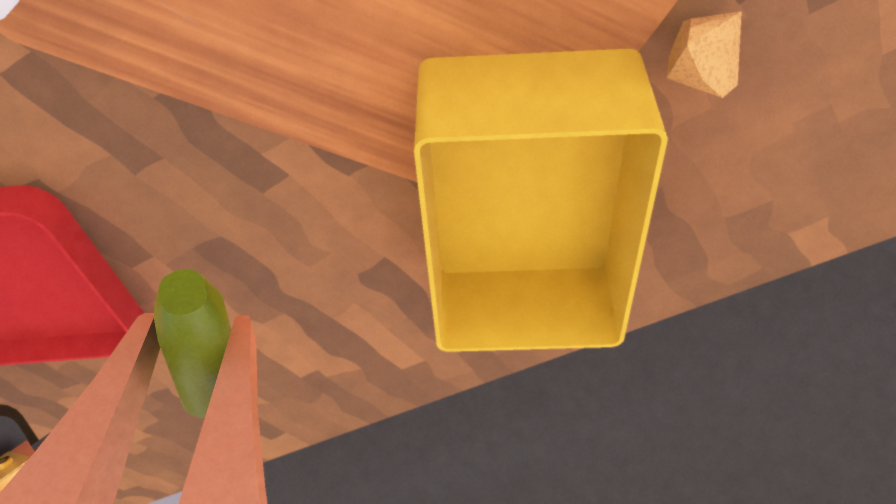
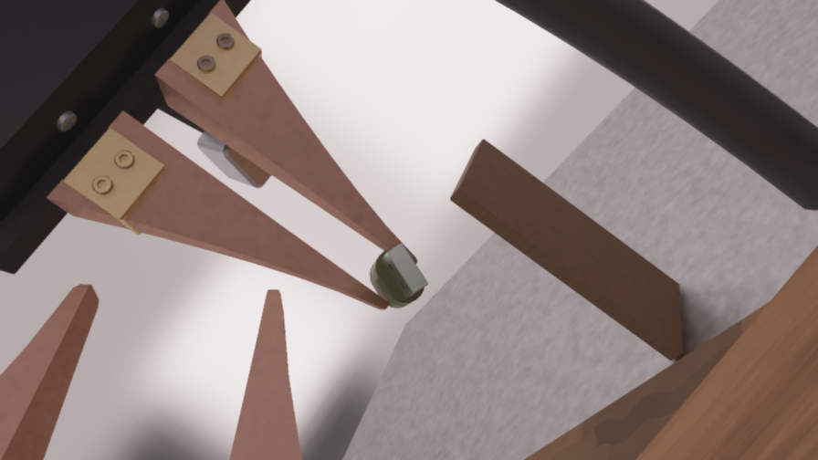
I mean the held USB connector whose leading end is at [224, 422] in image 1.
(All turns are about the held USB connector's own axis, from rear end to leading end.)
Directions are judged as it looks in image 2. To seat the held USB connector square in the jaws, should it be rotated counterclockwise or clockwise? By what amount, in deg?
23 degrees counterclockwise

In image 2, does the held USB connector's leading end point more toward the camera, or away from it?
toward
